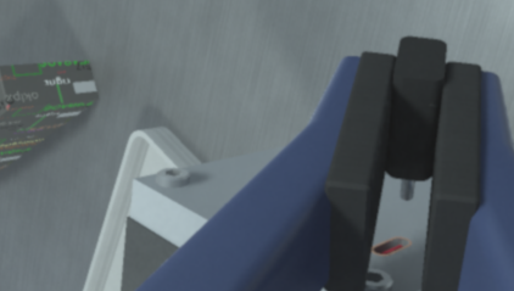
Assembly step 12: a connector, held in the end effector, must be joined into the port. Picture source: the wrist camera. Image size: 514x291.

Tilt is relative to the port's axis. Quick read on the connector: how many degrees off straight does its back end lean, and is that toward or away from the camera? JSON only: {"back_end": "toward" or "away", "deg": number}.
{"back_end": "toward", "deg": 23}
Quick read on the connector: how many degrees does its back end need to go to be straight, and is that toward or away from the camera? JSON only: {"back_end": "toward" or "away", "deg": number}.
{"back_end": "away", "deg": 23}
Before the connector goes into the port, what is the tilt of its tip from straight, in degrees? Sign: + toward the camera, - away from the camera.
-23°
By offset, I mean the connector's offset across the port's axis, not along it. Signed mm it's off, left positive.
-1 mm
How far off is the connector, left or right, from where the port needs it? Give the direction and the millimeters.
1 mm right
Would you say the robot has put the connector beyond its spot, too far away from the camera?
Yes
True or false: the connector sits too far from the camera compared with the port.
True
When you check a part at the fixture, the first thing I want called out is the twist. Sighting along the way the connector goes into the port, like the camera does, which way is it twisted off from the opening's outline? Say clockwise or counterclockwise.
counterclockwise
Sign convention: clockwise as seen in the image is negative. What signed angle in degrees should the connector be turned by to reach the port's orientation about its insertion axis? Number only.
-34
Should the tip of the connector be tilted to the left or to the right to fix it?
The tip should be tilted to the left.
